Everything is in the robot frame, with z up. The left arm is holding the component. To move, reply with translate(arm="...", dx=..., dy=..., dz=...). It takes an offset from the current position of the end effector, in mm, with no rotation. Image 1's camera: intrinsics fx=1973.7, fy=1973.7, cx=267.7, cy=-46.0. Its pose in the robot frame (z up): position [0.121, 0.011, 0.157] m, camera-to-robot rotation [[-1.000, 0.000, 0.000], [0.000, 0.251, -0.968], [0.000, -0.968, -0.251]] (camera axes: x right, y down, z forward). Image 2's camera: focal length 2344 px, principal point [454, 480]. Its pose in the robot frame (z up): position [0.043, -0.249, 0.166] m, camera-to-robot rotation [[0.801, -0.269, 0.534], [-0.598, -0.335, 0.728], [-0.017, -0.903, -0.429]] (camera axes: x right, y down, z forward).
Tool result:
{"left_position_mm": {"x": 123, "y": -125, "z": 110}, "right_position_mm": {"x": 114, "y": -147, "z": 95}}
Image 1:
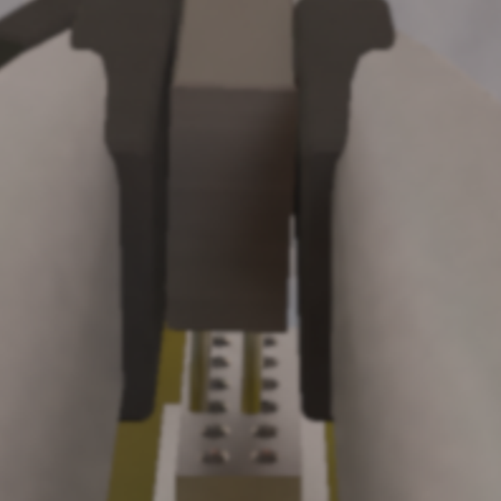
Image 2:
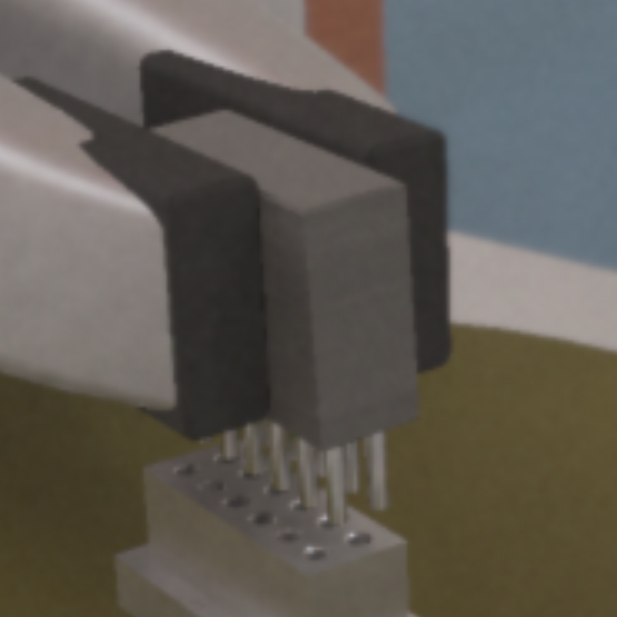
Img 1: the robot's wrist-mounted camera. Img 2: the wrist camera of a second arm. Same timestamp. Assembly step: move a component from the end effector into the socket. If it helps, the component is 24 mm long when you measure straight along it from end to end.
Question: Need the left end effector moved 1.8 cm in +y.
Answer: translate(arm="left", dx=0, dy=18, dz=0)
